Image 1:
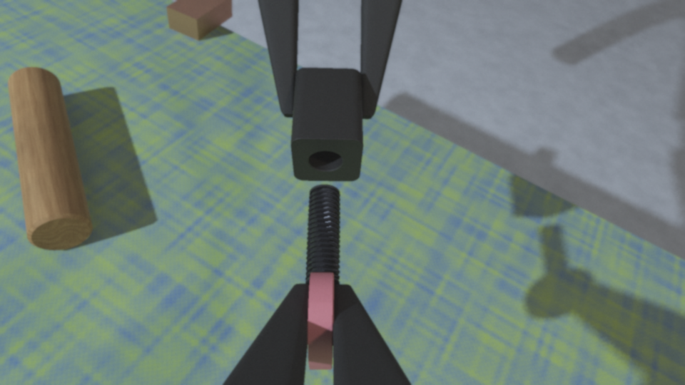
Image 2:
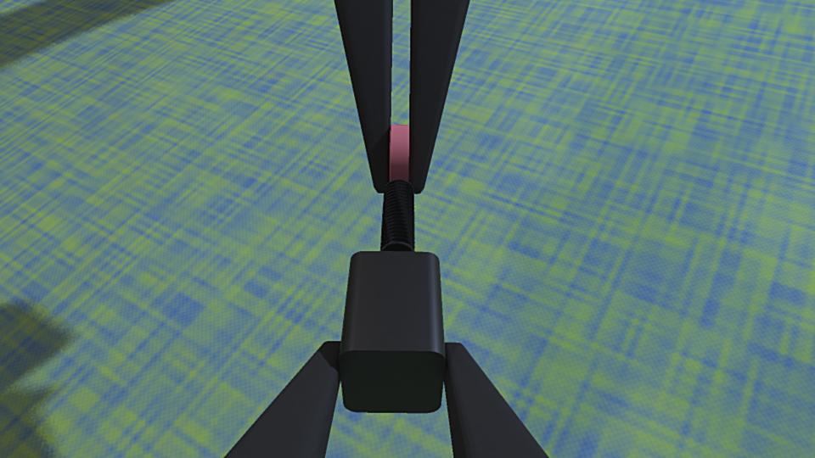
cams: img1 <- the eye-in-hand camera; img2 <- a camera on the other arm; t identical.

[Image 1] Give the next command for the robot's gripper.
It's lined up and straight, so slide it straight in.
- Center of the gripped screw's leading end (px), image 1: (324, 192)
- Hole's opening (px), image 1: (325, 161)
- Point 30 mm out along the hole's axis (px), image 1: (323, 245)
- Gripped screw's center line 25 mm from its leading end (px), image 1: (322, 266)
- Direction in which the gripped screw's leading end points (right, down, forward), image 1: [0.00, -0.85, 0.52]
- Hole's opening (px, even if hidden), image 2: (396, 284)
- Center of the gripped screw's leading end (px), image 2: (397, 255)
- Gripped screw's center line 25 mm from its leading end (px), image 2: (398, 200)
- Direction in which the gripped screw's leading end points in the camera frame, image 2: [0.00, 0.65, -0.76]
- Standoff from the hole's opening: 11.4 mm
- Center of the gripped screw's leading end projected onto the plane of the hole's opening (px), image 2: (396, 285)
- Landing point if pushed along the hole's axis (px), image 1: (325, 162)
